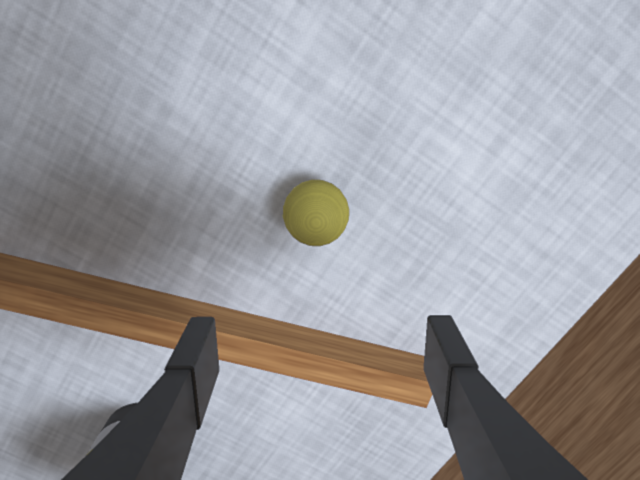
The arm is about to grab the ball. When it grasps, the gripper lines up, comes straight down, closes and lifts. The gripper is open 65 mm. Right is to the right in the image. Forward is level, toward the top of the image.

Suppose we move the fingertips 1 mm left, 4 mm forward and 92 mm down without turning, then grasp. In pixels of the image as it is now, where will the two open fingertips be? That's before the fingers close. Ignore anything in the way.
(251, 237) and (383, 236)

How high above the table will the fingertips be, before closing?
16 mm

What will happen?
It's held firmly, and lifts cleanly.
